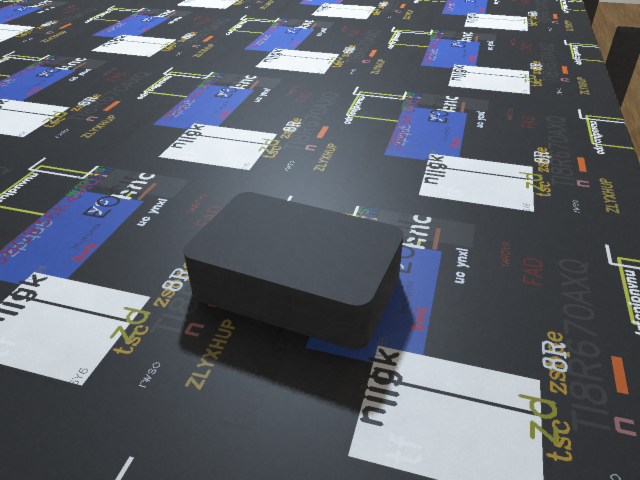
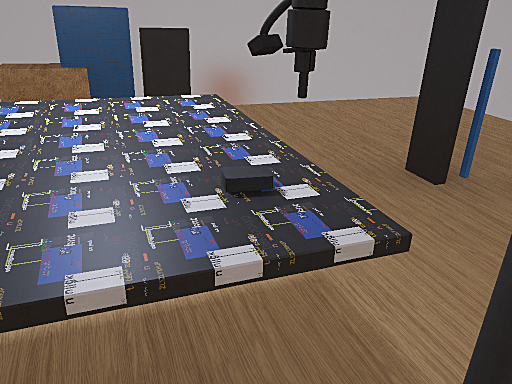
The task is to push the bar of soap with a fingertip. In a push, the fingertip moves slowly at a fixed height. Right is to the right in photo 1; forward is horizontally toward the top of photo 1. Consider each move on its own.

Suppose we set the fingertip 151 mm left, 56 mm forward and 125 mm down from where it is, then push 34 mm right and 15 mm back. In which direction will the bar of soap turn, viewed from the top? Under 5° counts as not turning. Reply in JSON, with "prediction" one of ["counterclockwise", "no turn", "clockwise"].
{"prediction": "clockwise"}

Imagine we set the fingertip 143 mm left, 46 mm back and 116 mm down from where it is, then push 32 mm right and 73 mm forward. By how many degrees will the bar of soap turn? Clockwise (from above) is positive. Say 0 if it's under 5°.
43

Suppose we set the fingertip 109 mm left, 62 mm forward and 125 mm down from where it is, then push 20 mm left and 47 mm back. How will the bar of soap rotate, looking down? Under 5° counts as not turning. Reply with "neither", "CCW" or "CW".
CCW

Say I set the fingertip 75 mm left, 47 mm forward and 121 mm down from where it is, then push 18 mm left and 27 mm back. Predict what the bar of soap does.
It slides along with almost no turn.

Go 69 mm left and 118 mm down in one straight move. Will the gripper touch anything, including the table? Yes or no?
Yes

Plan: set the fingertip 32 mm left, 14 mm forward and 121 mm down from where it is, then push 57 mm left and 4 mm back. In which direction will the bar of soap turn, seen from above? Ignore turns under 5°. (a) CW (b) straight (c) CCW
b

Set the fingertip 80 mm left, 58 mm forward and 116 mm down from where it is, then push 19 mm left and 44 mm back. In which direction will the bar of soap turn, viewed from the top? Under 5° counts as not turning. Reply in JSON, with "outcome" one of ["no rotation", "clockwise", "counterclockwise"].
{"outcome": "no rotation"}

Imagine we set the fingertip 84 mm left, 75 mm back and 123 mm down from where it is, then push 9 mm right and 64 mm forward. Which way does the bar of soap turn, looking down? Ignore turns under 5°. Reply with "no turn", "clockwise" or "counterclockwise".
counterclockwise

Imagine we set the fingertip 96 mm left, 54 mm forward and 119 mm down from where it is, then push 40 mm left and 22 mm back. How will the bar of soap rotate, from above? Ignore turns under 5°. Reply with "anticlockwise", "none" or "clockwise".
anticlockwise

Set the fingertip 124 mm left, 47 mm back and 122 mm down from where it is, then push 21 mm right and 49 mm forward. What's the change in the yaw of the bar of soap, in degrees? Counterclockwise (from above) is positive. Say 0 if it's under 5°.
0

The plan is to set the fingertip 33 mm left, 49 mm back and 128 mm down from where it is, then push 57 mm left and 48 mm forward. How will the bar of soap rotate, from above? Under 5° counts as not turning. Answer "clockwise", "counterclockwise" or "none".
none

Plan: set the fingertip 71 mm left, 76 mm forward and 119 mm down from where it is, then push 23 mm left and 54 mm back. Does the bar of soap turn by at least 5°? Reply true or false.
false

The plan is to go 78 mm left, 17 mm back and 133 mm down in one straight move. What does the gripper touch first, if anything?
The bar of soap
